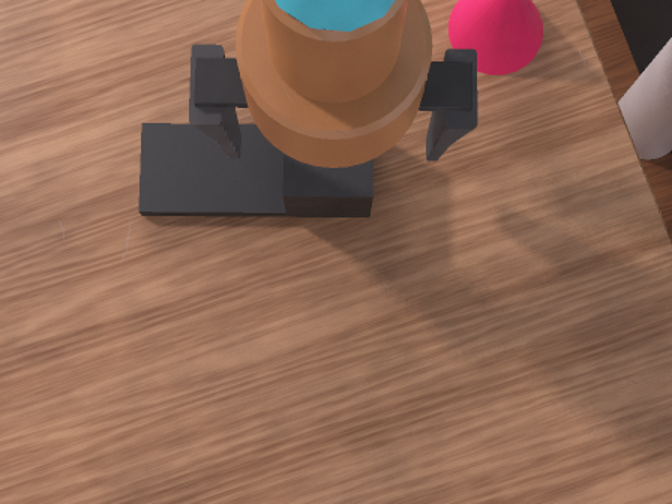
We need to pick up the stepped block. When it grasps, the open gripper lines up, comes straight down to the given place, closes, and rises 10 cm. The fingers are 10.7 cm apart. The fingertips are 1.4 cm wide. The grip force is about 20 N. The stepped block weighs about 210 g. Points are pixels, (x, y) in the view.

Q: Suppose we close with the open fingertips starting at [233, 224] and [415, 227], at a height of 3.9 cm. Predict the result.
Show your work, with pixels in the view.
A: Way in: clear.
Between the pads: nothing. They close 0.6 cm to the side of it.
Answer: The fingers miss it, and close on air.
